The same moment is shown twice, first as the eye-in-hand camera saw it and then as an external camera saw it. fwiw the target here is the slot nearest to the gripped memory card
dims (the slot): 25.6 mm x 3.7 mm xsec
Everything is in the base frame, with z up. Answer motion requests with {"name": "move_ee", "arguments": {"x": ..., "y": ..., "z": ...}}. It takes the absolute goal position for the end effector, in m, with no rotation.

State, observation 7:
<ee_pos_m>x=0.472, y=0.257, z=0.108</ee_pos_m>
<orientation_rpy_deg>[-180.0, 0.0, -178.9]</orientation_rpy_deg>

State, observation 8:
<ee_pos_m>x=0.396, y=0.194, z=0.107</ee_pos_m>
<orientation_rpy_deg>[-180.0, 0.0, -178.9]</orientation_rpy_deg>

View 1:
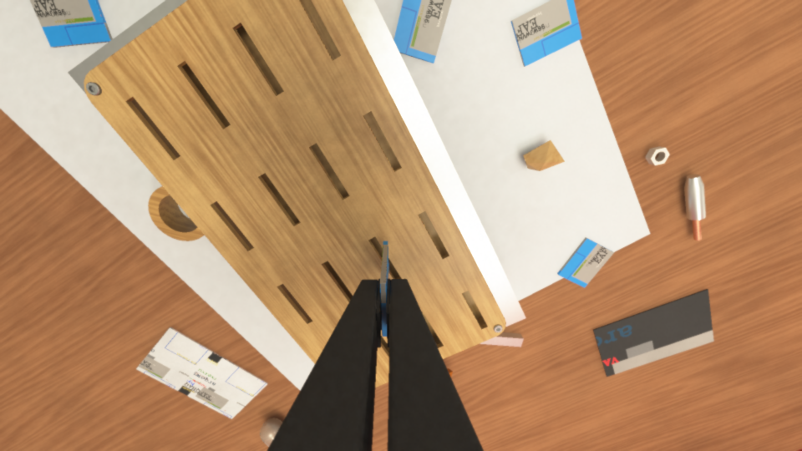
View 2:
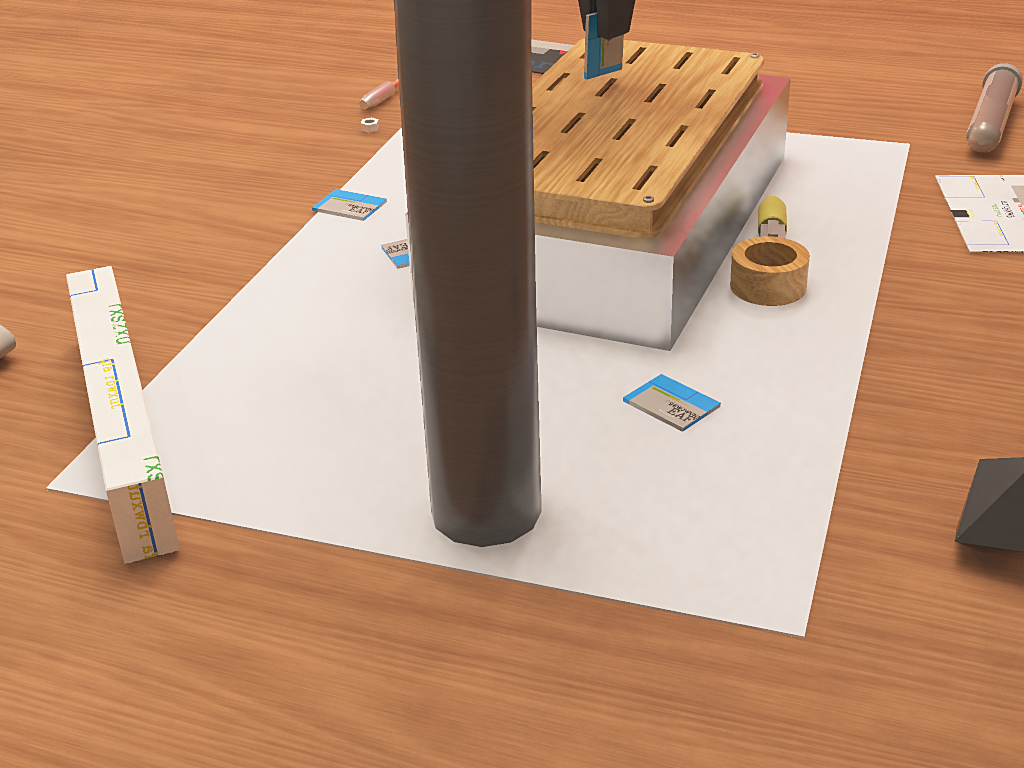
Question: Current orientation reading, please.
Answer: [-180.0, 0.0, -178.9]
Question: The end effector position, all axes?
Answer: x=0.396, y=0.194, z=0.107
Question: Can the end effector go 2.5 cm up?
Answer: {"name": "move_ee", "arguments": {"x": 0.396, "y": 0.194, "z": 0.132}}
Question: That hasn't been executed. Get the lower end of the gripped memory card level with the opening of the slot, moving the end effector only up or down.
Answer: {"name": "move_ee", "arguments": {"x": 0.396, "y": 0.194, "z": 0.100}}
